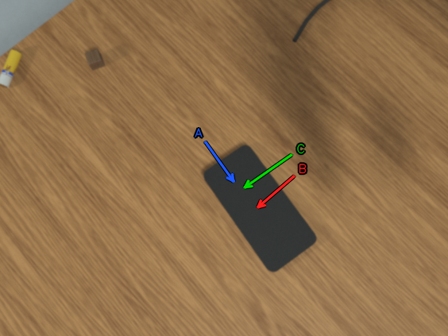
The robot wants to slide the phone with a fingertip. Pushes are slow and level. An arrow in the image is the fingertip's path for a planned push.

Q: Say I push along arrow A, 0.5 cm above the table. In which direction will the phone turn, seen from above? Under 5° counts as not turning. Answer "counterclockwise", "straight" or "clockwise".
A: straight
